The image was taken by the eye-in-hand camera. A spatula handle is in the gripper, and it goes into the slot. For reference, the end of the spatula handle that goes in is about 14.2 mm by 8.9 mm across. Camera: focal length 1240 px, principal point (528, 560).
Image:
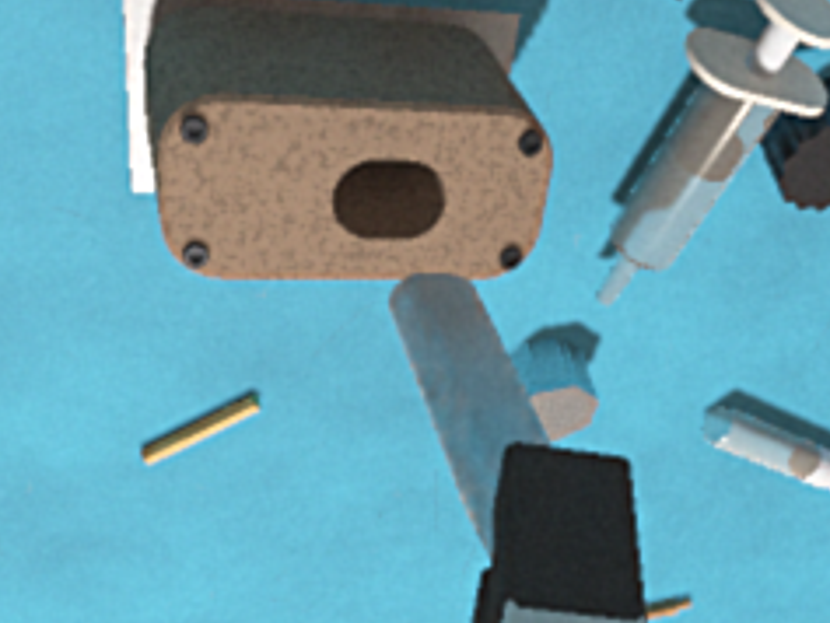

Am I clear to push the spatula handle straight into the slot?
Yes. It's lined up and straight, so guide it straight in.
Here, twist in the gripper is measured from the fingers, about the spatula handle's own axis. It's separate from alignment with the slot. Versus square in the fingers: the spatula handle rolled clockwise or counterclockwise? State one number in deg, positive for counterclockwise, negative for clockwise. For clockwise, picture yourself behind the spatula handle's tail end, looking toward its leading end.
0
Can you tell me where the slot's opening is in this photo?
(390, 200)
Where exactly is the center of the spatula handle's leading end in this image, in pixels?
(427, 287)
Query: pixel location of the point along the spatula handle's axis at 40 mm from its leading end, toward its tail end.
(494, 442)
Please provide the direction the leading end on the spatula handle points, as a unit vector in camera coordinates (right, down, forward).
[-0.28, -0.67, 0.69]
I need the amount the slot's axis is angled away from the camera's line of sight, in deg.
29°
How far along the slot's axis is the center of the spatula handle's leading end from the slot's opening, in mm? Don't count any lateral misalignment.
28.9 mm
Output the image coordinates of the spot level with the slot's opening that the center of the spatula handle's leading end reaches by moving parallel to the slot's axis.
(390, 200)
